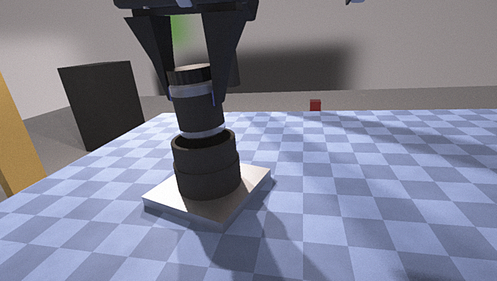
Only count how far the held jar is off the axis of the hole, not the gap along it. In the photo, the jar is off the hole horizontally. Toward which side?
The right side
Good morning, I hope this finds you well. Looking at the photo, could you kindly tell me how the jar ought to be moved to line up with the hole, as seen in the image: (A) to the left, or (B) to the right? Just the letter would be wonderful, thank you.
A
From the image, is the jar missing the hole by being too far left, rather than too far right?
No
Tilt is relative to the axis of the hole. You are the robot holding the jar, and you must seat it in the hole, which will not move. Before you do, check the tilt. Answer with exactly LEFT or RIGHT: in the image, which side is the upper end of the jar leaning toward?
LEFT
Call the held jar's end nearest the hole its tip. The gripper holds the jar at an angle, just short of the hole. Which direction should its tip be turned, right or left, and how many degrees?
Left, 3.1 degrees
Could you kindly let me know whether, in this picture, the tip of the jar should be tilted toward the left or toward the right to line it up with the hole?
The tip should be tilted toward the left.
